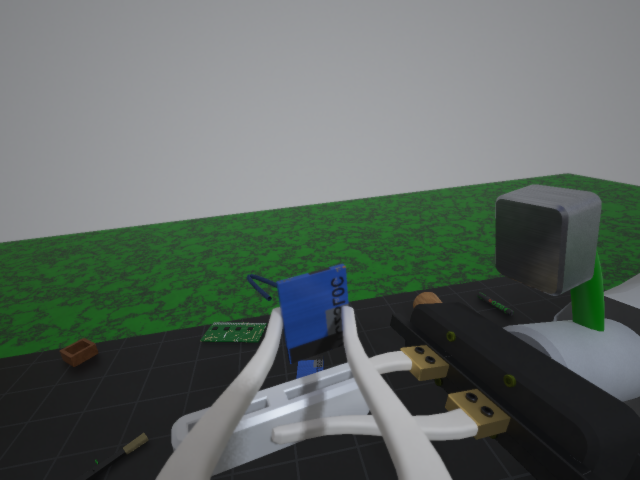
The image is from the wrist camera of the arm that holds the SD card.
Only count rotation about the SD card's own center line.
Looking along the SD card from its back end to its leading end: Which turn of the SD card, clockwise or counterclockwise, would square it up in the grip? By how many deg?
23° clockwise
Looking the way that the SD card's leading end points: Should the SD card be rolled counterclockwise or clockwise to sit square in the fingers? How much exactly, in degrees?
23° clockwise
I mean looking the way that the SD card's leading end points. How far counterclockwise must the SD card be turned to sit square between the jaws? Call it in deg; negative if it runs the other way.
-23
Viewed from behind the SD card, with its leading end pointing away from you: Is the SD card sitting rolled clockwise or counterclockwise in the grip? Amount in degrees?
23° counterclockwise
